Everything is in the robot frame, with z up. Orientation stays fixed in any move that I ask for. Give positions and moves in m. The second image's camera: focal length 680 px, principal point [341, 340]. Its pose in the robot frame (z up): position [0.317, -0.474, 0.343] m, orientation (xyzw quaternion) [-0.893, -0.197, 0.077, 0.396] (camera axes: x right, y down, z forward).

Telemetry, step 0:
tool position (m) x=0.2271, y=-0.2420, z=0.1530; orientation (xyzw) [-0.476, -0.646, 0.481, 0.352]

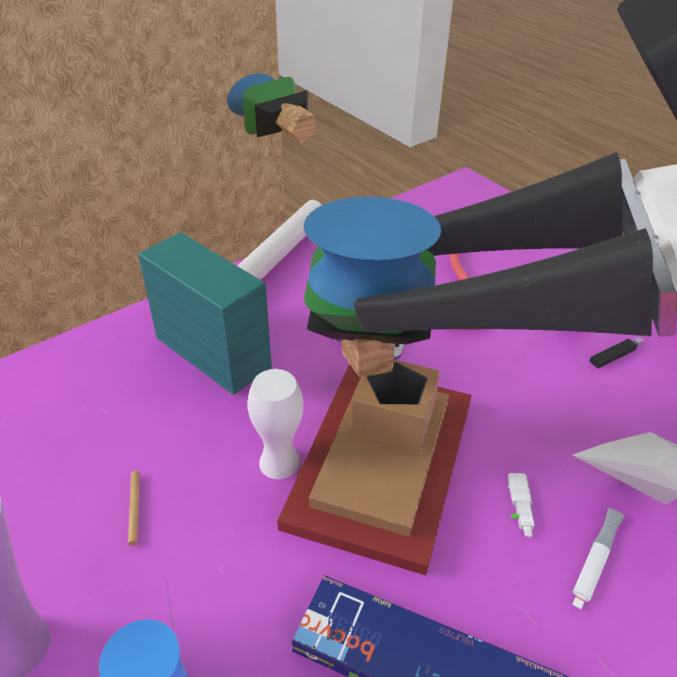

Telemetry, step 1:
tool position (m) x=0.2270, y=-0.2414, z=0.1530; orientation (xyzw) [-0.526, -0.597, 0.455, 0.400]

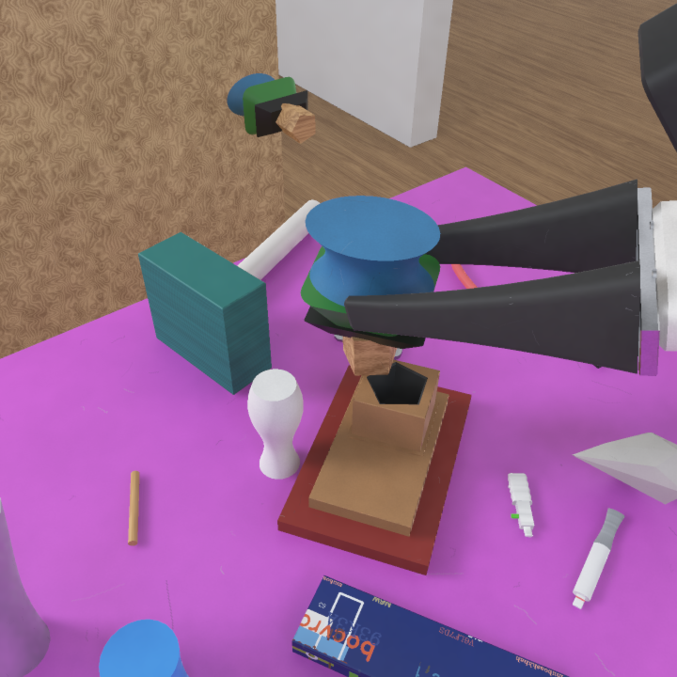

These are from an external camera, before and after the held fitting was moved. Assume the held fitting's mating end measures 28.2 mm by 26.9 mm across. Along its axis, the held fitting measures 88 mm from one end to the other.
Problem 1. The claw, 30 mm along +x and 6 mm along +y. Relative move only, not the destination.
x=0.0300, y=0.0060, z=0.0000
